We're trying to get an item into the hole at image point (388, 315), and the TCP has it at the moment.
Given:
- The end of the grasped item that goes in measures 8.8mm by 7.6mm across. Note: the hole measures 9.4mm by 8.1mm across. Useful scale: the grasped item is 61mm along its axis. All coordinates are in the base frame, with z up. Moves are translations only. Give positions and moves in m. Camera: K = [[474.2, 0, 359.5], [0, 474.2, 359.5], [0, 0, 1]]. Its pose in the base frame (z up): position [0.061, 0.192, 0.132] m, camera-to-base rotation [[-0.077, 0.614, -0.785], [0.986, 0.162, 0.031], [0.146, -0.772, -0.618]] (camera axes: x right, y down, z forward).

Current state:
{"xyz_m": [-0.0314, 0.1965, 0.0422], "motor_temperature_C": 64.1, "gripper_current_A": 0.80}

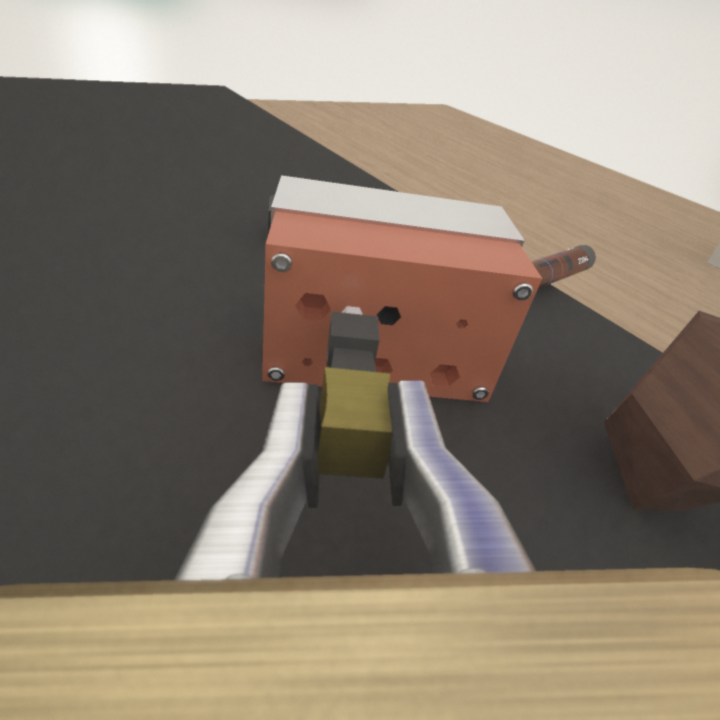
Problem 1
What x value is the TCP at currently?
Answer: -0.0314
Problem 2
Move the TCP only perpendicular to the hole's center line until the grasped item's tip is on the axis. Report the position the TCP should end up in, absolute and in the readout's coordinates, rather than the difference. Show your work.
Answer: Now at [-0.0314, 0.1965, 0.0422]
Move by [-0.0014, 0.0141, -0.0029]
x: -0.0314 - 0.0014 = -0.0328
y: 0.1965 + 0.0141 = 0.2106
z: 0.0422 - 0.0029 = 0.0393
=> [-0.0328, 0.2106, 0.0393]
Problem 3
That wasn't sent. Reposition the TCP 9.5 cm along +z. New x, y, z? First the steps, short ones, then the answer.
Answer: Now at [-0.0314, 0.1965, 0.0422]
Move by [0.0000, 0.0000, 0.0950]
x: -0.0314 + 0.0000 = -0.0314
y: 0.1965 + 0.0000 = 0.1965
z: 0.0422 + 0.0950 = 0.1372
=> [-0.0314, 0.1965, 0.1372]
